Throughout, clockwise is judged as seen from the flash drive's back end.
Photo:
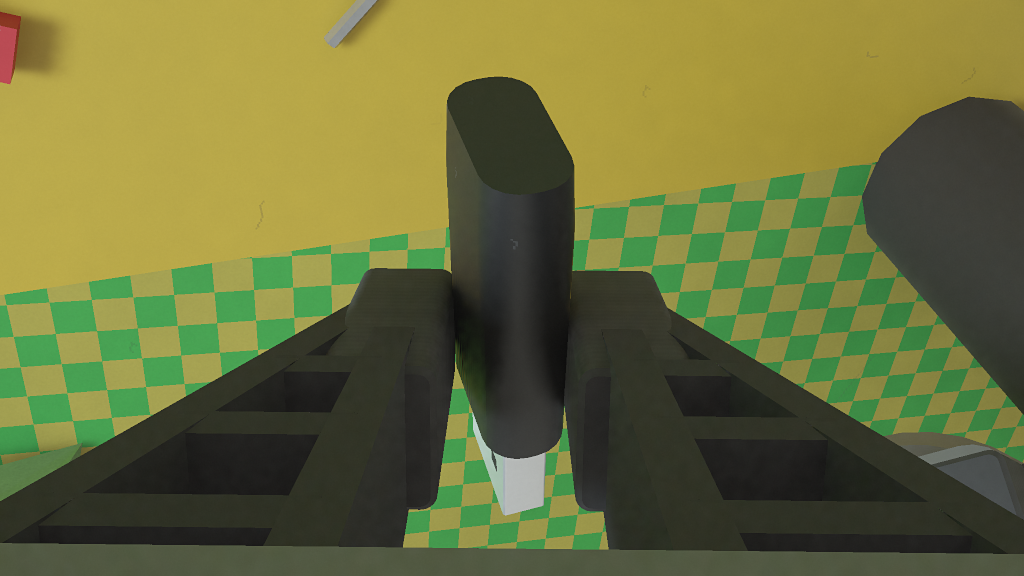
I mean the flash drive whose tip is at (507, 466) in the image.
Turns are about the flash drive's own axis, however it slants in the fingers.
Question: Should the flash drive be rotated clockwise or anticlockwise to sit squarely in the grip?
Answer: Clockwise
